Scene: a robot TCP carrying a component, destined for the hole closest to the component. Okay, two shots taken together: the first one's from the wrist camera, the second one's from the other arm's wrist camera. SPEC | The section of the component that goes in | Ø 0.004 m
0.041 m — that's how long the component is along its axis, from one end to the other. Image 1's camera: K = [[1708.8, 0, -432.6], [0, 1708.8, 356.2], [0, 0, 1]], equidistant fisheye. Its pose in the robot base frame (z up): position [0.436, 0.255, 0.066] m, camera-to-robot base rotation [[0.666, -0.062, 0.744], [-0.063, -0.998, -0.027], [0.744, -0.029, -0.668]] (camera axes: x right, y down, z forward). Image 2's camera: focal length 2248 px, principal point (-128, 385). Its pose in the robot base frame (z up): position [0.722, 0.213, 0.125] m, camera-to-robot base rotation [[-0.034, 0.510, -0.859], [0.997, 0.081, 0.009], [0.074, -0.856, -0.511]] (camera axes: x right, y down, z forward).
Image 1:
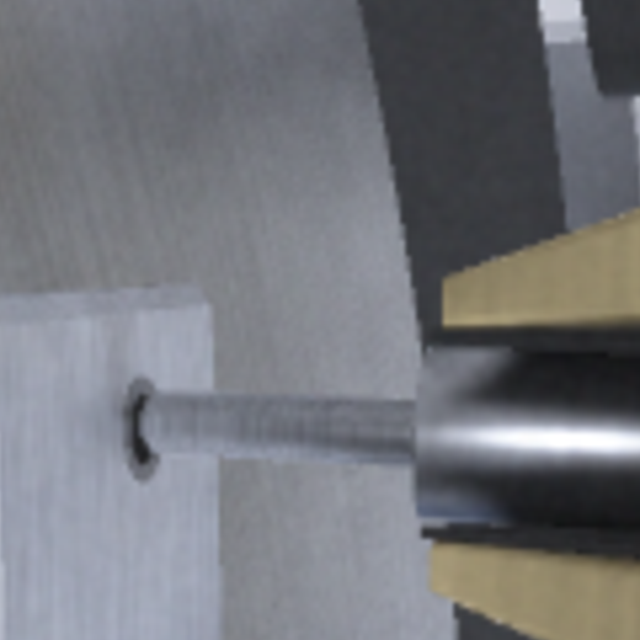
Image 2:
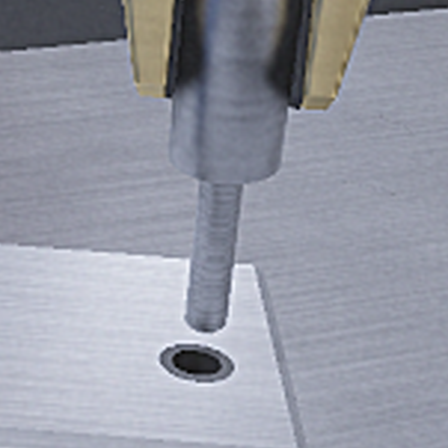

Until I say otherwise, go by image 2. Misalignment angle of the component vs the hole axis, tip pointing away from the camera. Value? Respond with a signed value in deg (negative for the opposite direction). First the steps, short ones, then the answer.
If it were straight, the component would be seen about 62° from end-on
It's seen about 58° from end-on
Its back end leans 62 - 58 = 4° nearer to the camera, so its tip points further from the camera
=> 4
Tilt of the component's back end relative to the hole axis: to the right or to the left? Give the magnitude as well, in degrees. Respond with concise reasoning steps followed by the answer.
Tip at (205, 325)
30 mm back along its center line: (238, 34)
If it were straight, that would be at (256, 25)
The difference has a component of 16.7 px to the left
At about 11.65 px/mm, that's 16.7 / 11.65 = 1.4 mm
Its back end leans asin(1.4 / 30) = 3° that way, so its tip points to the right
=> 3 degrees left
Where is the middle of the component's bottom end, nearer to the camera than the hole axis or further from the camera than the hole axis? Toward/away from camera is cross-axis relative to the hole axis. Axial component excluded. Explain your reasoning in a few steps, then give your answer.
Image 2: tip at (205, 325), hole at (196, 363)
Image 1: tip at (148, 421), hole at (143, 429)
Let g be the gap along the axis, d the offset away from image 2's camera, and s the offset to the right in image 2
s ≈ 0.2 mm
In image 2 it looks 3.6 mm out along the axis: 0.87 g + 0.49 d = 3.6
In image 1 it looks 0.3 mm out along the axis: 0.92 g - 0.38 d + 0.03 s = 0.3
Solving: g = 1.9 mm, d = 3.9 mm
=> further
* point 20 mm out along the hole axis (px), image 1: (437, 425)
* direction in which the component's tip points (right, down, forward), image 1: [-0.79, -0.03, 0.61]
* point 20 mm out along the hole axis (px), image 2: (230, 168)
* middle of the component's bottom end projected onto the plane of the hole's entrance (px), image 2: (201, 343)
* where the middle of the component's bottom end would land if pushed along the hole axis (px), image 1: (120, 421)
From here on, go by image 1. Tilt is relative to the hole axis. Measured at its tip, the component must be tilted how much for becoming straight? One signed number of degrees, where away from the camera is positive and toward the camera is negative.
+4°
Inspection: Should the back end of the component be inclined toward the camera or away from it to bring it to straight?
The back end should be inclined 4° toward the camera.
